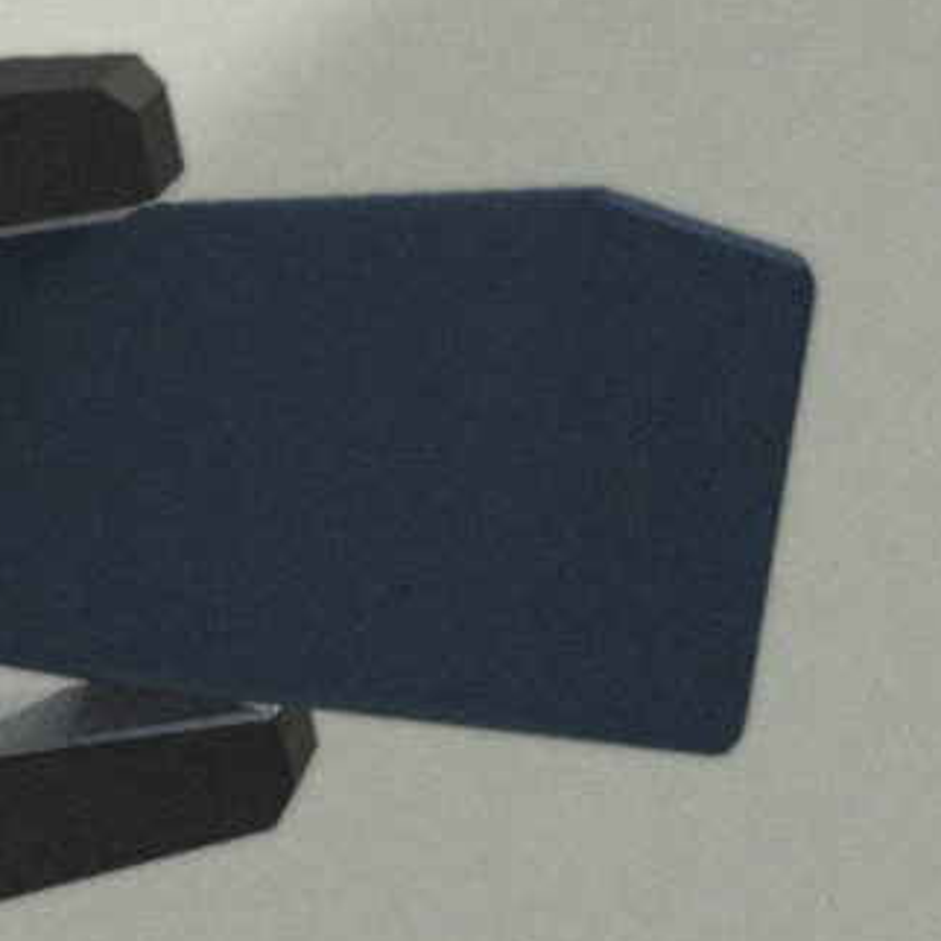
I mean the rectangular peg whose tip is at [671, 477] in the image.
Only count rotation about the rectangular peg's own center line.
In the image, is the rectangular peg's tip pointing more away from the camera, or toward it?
toward
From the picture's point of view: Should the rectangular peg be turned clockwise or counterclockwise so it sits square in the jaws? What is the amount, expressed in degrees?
30.8° counterclockwise
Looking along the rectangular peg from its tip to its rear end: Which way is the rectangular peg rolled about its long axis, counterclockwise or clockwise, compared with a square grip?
clockwise
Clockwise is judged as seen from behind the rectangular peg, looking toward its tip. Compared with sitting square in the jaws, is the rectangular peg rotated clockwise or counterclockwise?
counterclockwise
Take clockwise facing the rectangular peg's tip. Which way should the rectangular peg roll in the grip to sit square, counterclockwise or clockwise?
counterclockwise
